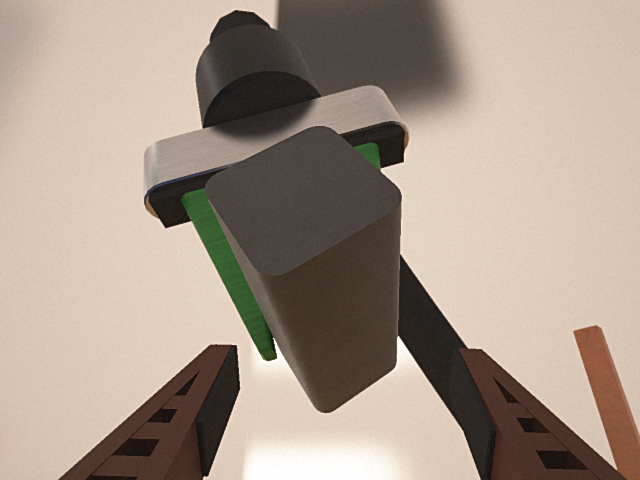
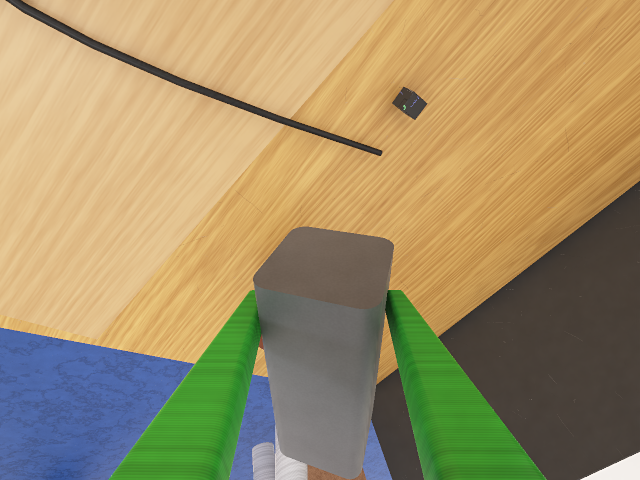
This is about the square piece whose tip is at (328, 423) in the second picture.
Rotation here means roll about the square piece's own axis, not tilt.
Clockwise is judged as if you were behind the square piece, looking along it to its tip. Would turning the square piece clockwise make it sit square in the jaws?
no
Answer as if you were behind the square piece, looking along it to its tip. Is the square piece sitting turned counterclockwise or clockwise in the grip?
clockwise
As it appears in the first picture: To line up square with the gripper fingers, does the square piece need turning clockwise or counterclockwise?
clockwise
